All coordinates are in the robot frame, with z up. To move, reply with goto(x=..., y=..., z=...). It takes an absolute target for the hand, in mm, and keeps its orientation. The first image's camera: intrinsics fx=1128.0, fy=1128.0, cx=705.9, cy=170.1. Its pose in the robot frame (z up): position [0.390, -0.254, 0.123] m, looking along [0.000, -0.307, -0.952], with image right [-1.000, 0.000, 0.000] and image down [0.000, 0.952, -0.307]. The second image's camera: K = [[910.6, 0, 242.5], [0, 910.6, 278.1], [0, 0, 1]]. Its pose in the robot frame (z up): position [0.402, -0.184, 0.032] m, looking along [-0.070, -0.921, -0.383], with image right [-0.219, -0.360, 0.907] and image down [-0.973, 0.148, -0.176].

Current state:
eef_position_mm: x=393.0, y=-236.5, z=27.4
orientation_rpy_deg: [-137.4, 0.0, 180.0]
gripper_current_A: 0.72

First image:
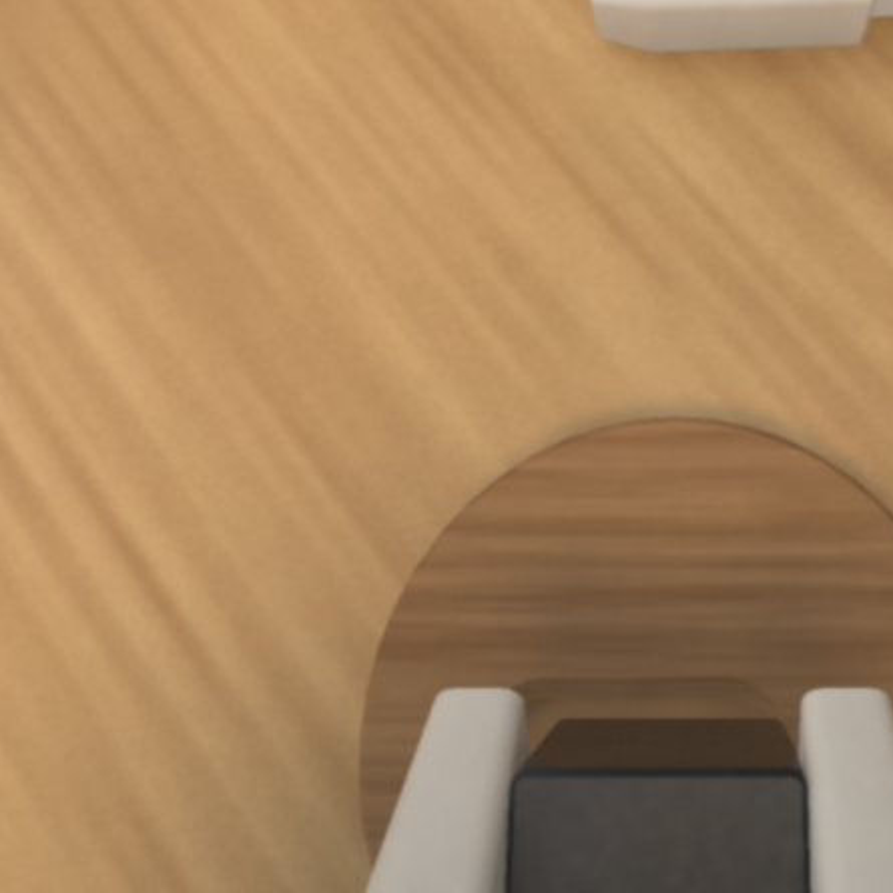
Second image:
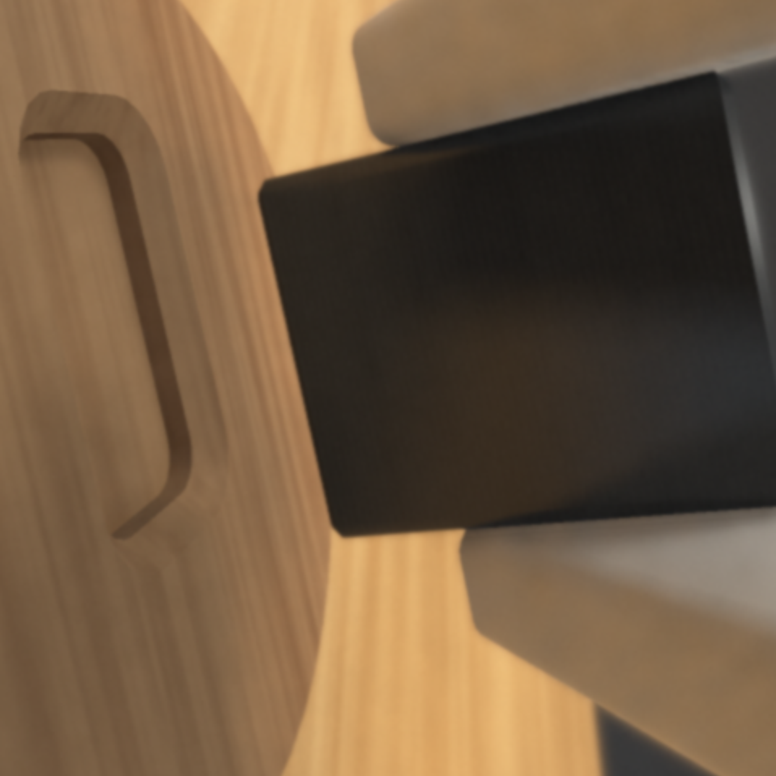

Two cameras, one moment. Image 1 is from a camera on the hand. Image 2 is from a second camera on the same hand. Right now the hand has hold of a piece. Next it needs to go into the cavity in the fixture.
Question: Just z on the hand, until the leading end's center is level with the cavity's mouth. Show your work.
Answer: Now at x=393.0, y=-236.5, z=27.4
Move by x=0.0, y=0.0, z=-10.0
x: 393.0 + 0.0 = 393.0
y: -236.5 + 0.0 = -236.5
z: 27.4 - 10.0 = 17.4
Final answer: goto(x=393.0, y=-236.5, z=17.4)

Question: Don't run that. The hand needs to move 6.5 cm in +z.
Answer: goto(x=393.0, y=-236.5, z=92.4)
